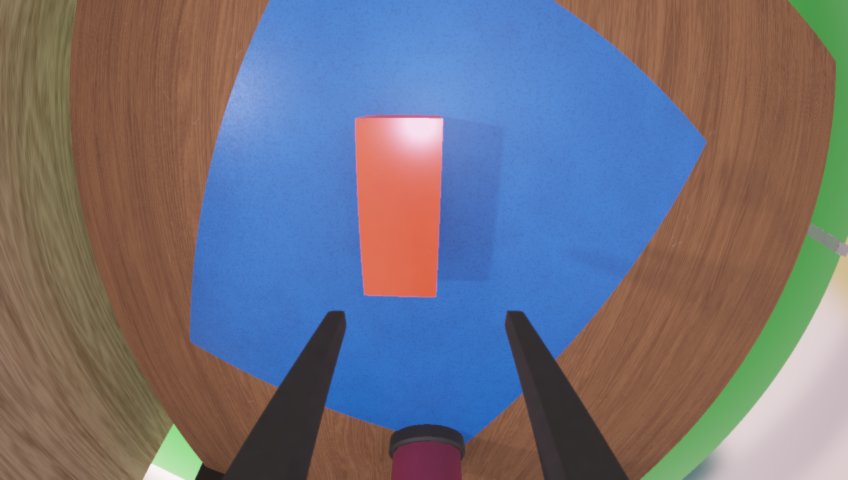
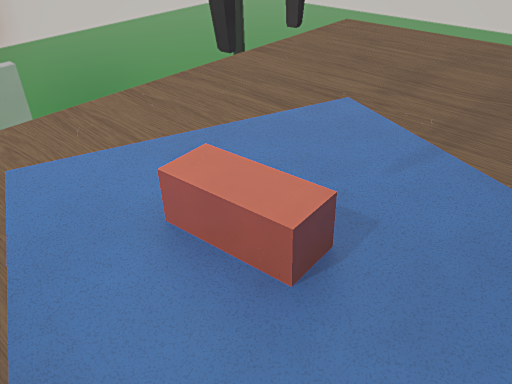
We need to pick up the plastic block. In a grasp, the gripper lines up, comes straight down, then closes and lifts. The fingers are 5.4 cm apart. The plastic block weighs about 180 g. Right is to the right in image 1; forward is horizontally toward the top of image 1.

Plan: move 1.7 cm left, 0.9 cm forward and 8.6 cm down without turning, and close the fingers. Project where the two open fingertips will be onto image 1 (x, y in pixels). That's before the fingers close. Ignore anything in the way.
[348, 209] and [443, 209]

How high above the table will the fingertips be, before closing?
3.7 cm

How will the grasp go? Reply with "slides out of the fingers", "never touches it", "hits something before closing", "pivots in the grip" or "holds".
holds

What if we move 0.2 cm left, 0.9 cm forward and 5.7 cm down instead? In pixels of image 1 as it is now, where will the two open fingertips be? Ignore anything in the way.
[364, 228] and [477, 228]

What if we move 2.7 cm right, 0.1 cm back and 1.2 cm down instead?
[425, 302] and [565, 298]

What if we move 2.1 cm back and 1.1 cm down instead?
[358, 343] and [492, 343]

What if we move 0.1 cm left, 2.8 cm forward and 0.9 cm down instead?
[338, 231] and [505, 231]

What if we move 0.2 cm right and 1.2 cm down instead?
[358, 298] and [505, 298]

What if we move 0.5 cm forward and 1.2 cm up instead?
[335, 326] and [515, 326]

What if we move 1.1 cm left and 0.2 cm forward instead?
[314, 311] and [474, 314]

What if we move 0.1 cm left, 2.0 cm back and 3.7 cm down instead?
[364, 304] and [481, 304]
